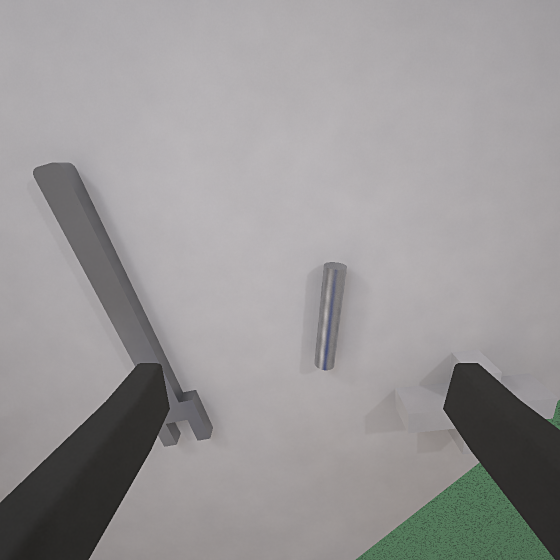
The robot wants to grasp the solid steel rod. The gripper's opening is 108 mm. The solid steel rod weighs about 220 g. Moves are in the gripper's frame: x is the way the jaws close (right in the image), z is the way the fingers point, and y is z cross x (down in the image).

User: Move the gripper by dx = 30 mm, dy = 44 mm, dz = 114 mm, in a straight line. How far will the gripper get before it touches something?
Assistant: All the way

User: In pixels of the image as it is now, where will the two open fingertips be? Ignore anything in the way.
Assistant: [263, 328] and [399, 328]

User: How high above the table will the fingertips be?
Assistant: 36 mm

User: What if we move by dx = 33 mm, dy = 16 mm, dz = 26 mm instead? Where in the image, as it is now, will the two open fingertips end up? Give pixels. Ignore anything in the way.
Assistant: [258, 375] and [481, 375]

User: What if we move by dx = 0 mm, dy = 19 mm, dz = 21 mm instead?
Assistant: [188, 387] and [415, 387]

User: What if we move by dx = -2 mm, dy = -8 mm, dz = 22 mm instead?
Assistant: [177, 337] and [421, 337]

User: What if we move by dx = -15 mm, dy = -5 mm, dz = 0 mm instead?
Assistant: [125, 377] and [412, 377]

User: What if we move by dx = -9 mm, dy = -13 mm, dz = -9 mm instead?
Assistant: [124, 377] and [443, 377]

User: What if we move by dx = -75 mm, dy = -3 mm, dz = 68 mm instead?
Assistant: [81, 302] and [262, 302]

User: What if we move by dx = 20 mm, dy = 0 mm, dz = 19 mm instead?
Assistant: [225, 356] and [469, 356]

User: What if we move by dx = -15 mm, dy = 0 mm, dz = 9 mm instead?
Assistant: [138, 372] and [400, 372]
